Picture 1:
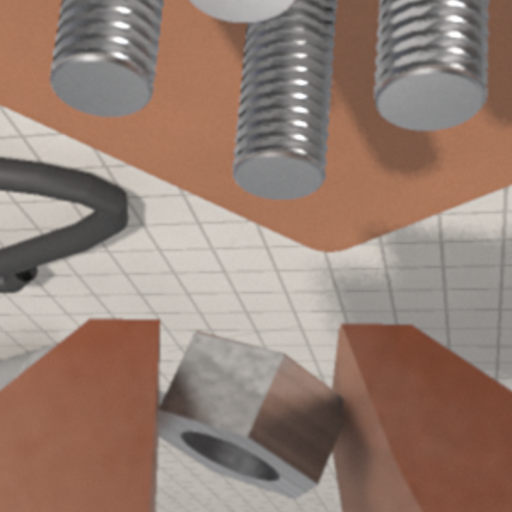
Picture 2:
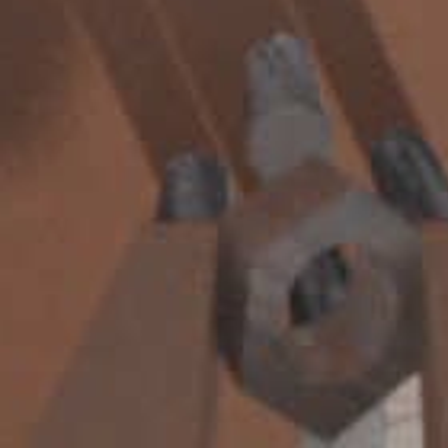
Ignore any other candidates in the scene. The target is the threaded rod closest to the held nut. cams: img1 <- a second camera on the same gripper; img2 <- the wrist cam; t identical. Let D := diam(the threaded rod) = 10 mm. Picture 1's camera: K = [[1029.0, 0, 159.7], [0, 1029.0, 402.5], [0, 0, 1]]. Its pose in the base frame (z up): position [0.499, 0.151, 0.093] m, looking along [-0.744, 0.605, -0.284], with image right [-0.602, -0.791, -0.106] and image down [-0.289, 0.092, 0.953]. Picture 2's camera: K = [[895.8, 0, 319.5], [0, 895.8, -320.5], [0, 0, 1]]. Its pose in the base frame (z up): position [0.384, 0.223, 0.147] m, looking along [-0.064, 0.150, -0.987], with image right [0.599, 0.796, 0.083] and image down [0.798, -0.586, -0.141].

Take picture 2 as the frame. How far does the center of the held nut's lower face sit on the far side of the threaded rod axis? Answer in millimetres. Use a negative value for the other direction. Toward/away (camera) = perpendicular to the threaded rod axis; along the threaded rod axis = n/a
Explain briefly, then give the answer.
Picture 2: leading end at (301, 263), threaded rod at (290, 146)
Picture 1: leading end at (264, 378), threaded rod at (278, 178)
Let g be the gap along the axis, d the offset away from picture 2's camera, and s the offset to the right in picture 2
s ≈ -0.4 mm
In picture 2 it looks 9.3 mm out along the axis: 0.34 g + 0.94 d = 9.3
In picture 1 it looks 18.9 mm out along the axis: 0.87 g - 0.49 d + 0.04 s = 18.9
Solving: g = 22.7 mm, d = 1.7 mm
Answer: 1.7

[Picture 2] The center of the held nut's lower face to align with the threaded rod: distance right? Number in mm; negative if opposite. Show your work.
Leading end at (301, 263), threaded rod at (290, 146)
Gap along the axis ≈ 22.7 mm
Pushed straight on, it lands at (288, 163)
Its miss has a component of 3.4 px left
Scale that way ≈ 8.89 px/mm
Offset = 3.4 / 8.89 = 0.4 mm
Answer: 0.4
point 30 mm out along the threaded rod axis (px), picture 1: (255, 455)
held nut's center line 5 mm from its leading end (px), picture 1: (244, 424)
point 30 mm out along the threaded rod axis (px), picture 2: (308, 285)
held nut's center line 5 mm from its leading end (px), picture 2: (323, 291)
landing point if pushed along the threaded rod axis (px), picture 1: (281, 170)

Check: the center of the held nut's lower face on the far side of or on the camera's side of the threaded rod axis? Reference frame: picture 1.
camera's side

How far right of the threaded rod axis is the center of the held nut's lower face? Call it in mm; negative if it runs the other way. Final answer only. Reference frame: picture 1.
0.2
